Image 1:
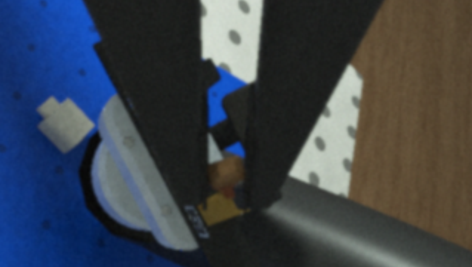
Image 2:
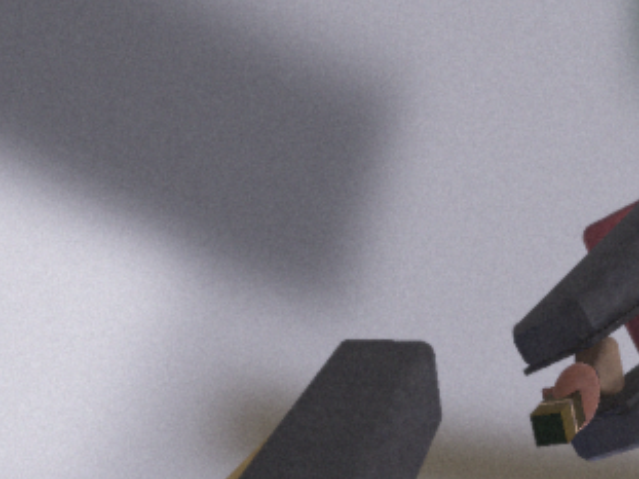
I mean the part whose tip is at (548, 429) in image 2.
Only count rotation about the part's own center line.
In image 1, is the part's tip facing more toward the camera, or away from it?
away
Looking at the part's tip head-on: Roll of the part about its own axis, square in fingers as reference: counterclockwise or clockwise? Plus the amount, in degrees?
clockwise, 19°
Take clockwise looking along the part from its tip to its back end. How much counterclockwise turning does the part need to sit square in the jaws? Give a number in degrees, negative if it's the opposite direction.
+19
